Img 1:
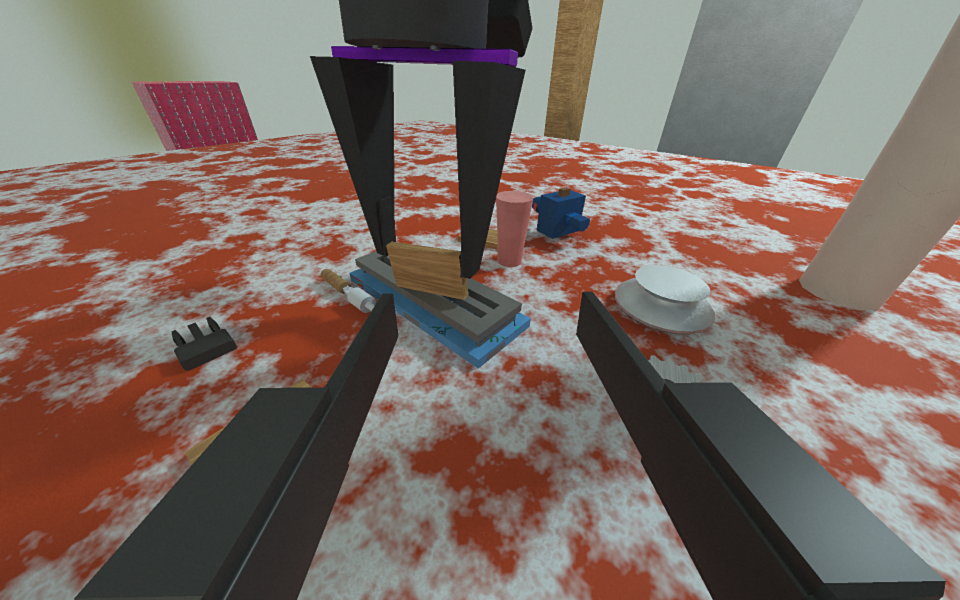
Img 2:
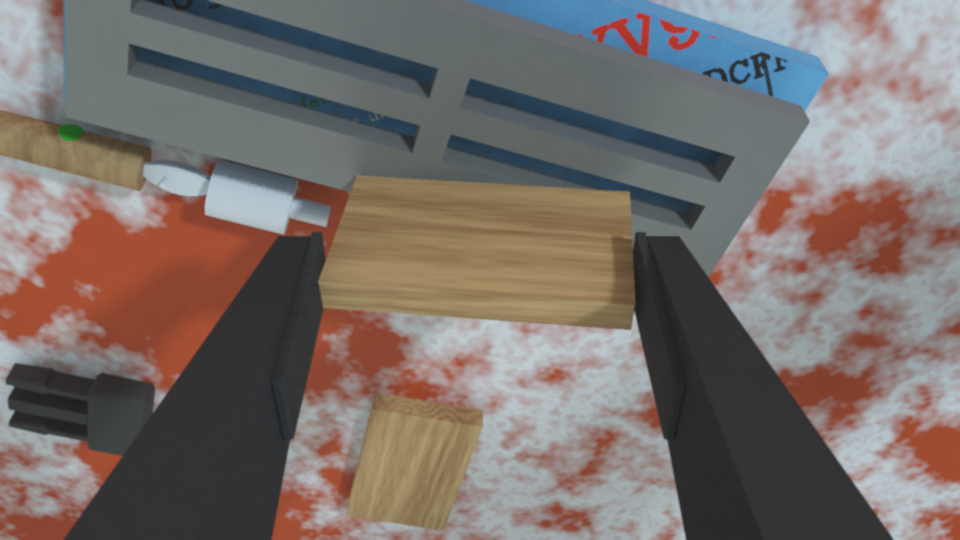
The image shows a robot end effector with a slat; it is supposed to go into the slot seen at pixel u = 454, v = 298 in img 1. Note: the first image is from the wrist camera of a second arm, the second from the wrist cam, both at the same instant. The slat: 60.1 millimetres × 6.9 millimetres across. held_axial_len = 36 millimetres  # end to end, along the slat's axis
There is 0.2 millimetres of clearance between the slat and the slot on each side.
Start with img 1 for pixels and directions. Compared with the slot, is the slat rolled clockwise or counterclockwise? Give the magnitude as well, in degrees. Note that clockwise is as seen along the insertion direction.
18° counterclockwise

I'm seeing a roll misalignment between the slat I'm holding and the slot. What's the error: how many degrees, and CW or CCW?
18° CCW

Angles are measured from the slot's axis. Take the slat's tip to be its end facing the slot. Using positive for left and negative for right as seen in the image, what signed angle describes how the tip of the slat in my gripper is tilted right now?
-5°

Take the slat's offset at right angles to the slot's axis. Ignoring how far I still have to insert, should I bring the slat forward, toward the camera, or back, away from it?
I should bring it forward.

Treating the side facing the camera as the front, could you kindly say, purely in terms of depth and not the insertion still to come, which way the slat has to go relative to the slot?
Toward the front

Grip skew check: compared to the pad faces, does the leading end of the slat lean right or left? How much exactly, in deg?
6° right

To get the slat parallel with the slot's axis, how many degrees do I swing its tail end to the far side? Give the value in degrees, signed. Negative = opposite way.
-1

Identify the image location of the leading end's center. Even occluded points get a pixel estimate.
(431, 290)

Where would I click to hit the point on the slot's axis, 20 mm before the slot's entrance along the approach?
(453, 276)

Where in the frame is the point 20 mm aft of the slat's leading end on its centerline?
(426, 267)

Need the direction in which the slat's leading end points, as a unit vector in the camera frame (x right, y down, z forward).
[0.08, 0.82, 0.57]

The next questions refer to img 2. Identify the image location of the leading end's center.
(491, 195)

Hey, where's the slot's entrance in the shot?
(575, 184)

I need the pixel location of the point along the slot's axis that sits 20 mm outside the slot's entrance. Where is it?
(582, 239)

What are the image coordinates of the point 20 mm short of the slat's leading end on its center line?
(482, 254)

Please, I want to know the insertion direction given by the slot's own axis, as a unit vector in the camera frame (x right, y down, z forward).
[0.02, -0.64, 0.77]

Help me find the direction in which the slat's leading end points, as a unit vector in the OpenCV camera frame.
[0.10, -0.66, 0.74]

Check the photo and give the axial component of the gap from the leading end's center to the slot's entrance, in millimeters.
2.8

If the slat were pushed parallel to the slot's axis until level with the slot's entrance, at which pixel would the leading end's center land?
(491, 188)

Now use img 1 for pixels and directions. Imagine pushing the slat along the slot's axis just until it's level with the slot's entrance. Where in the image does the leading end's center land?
(431, 293)

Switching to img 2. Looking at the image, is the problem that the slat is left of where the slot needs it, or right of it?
It's left of it.

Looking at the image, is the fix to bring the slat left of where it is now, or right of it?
The fix is to bring it right.

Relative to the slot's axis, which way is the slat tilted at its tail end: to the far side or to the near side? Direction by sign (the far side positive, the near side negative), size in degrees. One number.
1

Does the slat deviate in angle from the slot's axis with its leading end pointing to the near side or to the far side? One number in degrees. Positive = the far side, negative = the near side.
-1
